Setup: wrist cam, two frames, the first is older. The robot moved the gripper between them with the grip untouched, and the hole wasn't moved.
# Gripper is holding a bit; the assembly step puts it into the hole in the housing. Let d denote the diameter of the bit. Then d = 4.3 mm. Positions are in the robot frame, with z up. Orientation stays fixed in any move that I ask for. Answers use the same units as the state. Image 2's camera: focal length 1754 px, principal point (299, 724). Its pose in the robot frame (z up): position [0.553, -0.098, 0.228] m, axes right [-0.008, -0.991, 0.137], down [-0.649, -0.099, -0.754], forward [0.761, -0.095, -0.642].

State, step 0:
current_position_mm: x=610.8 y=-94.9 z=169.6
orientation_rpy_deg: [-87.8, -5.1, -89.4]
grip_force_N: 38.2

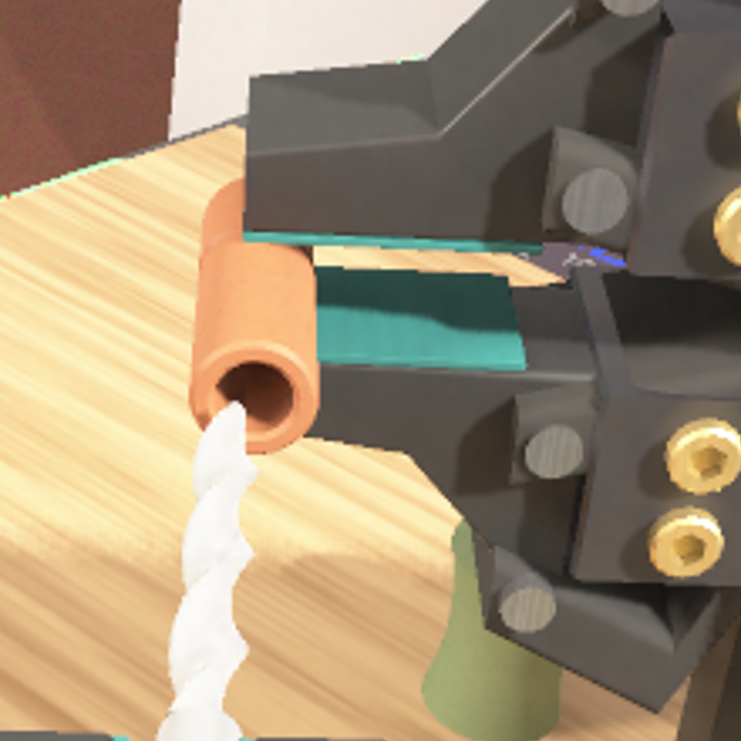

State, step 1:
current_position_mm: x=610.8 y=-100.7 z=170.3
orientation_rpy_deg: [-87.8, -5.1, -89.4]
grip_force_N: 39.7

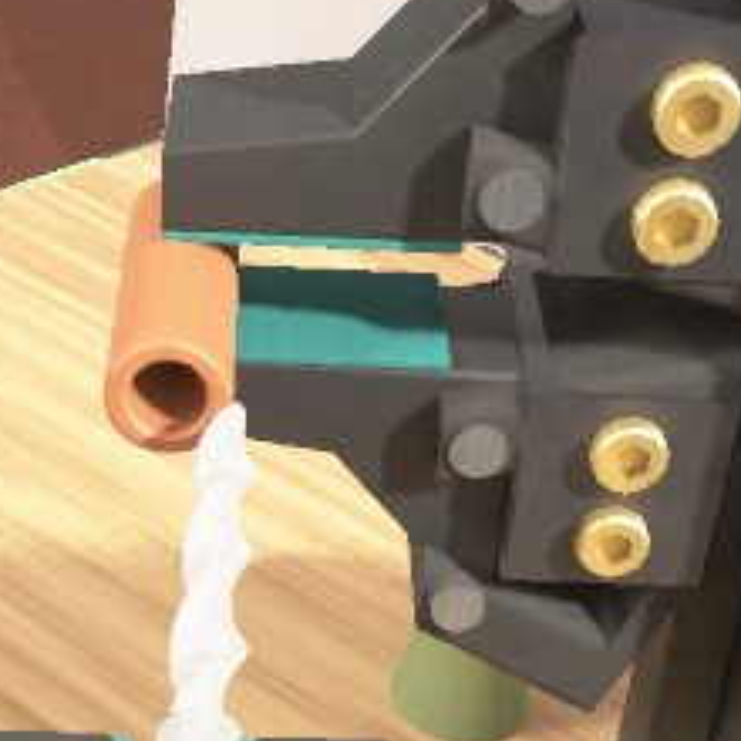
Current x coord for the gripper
610.8 mm
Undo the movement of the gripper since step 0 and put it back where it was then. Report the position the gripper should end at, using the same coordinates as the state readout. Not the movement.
x=610.8 y=-94.9 z=169.6
